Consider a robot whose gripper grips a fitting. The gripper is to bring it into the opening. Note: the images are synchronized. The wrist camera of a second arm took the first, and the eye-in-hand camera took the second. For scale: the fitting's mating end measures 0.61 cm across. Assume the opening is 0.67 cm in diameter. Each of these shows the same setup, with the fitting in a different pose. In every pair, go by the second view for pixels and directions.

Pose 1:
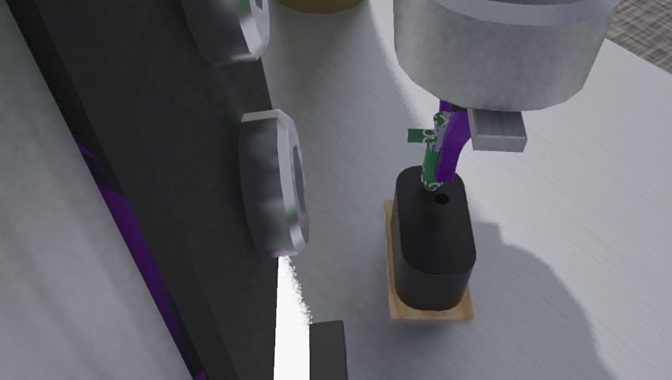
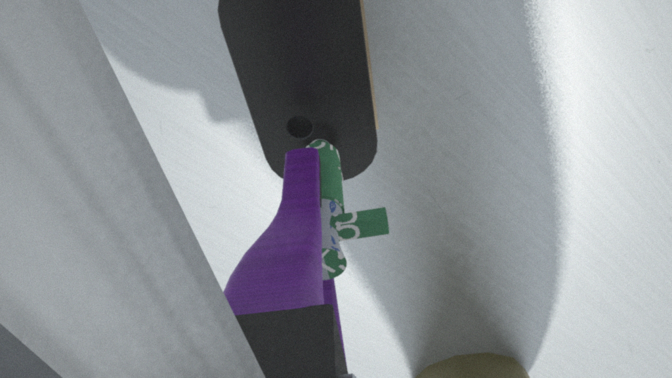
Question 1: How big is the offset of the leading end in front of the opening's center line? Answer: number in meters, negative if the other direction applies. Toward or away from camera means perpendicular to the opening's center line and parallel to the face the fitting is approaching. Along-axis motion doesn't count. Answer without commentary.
-0.0061

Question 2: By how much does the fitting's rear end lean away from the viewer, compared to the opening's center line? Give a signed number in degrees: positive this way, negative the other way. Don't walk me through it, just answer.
0

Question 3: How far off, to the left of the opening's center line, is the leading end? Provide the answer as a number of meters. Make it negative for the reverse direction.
-0.0054
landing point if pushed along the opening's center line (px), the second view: [319, 147]
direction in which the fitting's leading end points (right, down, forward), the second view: [-0.04, -0.63, 0.77]

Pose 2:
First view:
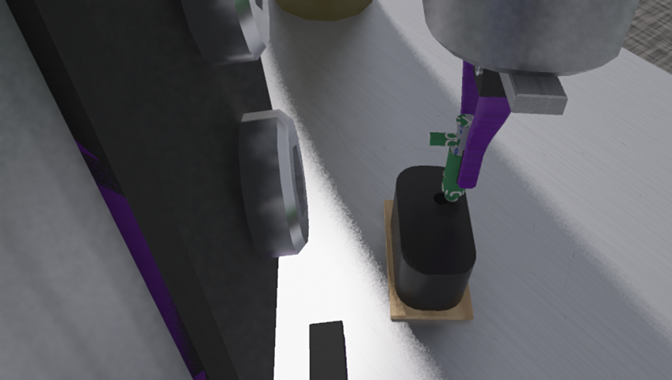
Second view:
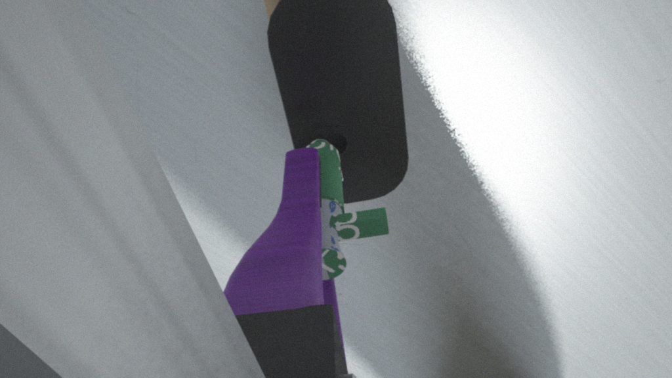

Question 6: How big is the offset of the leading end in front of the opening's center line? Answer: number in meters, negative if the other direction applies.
-0.0001

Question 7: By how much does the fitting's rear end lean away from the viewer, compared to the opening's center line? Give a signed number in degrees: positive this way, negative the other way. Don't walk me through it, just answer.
8

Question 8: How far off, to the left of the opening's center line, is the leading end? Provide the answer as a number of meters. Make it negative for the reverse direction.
0.0041
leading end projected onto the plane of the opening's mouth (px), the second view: [320, 145]
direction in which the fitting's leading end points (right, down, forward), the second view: [-0.04, -0.63, 0.77]

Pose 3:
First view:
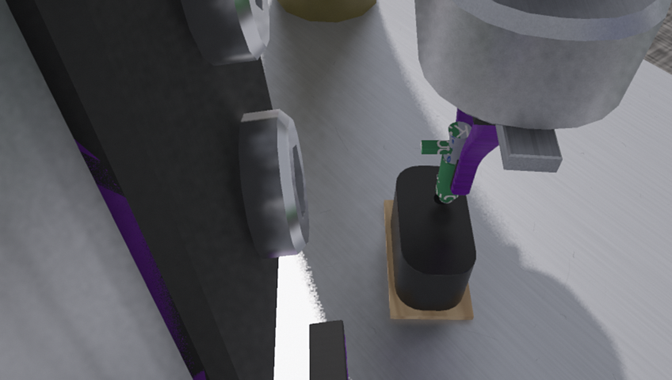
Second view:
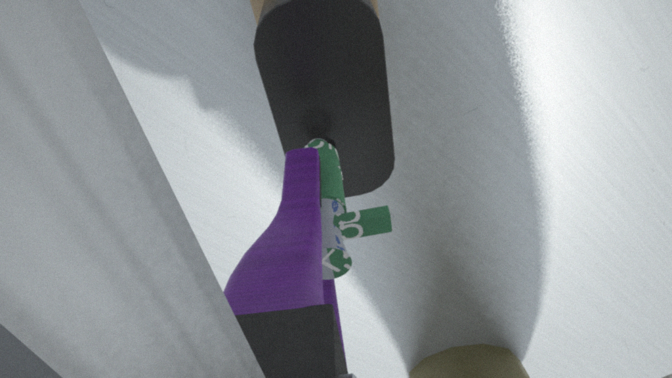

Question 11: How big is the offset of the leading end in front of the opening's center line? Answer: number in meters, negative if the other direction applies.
0.0026

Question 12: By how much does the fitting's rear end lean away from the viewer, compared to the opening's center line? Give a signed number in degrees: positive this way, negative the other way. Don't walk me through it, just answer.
0

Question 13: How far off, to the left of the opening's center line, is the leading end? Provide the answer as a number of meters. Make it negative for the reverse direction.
0.0016
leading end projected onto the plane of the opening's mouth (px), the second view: [317, 140]
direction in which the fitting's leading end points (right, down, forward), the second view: [-0.08, -0.64, 0.77]
